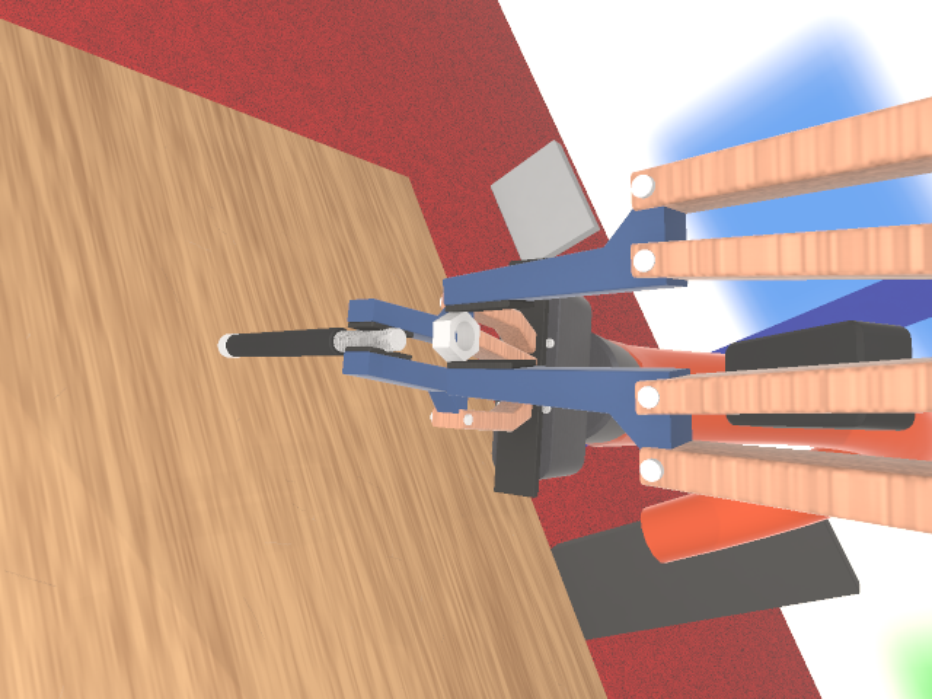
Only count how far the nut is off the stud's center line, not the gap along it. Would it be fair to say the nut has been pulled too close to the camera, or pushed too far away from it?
pulled
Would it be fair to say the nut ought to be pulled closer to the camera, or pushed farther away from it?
pushed
